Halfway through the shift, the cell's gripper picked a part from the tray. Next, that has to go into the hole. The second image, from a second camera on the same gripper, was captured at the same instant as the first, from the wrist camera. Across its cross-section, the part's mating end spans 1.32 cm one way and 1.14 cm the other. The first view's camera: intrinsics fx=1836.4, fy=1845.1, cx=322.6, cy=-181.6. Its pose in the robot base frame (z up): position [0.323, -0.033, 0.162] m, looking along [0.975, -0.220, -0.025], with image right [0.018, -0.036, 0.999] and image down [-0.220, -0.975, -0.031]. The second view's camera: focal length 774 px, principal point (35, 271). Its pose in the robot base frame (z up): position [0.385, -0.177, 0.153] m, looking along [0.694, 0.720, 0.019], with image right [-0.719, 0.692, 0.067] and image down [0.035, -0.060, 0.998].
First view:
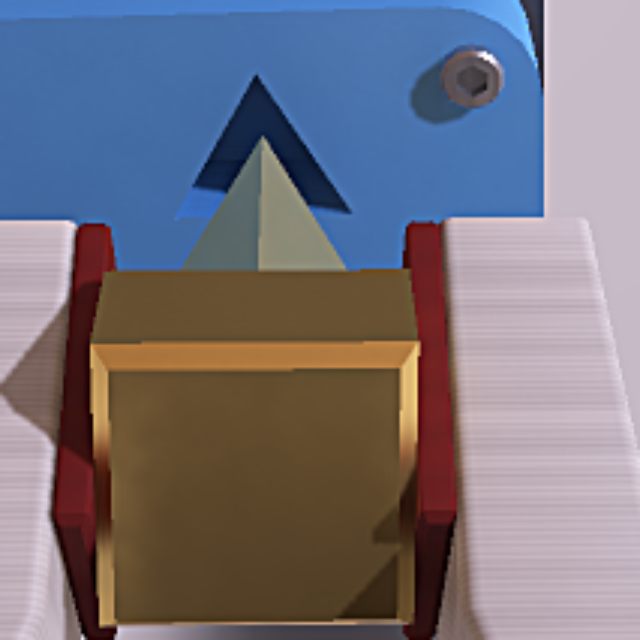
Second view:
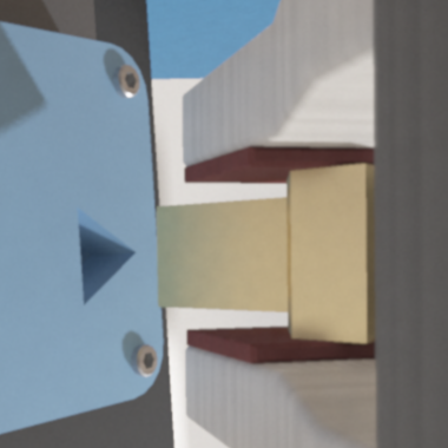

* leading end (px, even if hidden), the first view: (263, 231)
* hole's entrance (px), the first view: (260, 169)
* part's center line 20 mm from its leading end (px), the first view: (258, 388)
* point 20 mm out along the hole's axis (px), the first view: (246, 311)
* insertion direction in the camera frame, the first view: [0.02, -0.29, 0.96]
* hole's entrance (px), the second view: (100, 255)
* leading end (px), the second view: (171, 256)
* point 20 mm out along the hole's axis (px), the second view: (216, 247)
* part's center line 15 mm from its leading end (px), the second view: (274, 255)
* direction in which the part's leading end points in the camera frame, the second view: [-0.70, 0.00, 0.72]
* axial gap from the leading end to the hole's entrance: 12 mm
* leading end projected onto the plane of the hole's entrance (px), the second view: (106, 260)
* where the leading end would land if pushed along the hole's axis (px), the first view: (270, 153)
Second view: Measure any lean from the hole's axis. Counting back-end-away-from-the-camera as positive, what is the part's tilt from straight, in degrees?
2 degrees
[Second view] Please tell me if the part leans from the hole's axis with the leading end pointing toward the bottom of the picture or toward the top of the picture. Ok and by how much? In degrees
2° up
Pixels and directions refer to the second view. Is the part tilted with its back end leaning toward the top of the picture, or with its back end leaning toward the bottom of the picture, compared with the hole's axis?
down
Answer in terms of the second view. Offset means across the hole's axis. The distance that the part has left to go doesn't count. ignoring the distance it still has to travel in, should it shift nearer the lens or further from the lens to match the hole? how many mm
nearer the lens, 1 mm
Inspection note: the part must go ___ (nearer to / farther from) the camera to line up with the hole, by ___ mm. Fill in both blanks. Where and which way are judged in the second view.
Nearer to, 1 mm
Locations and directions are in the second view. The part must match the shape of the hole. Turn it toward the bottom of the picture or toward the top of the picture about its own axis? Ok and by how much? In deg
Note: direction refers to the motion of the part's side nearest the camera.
2° down
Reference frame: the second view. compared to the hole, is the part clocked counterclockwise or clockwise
clockwise
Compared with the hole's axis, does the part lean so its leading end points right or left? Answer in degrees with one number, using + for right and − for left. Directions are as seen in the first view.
-2
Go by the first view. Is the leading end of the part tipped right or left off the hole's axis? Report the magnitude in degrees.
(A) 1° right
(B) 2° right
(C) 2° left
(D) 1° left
C
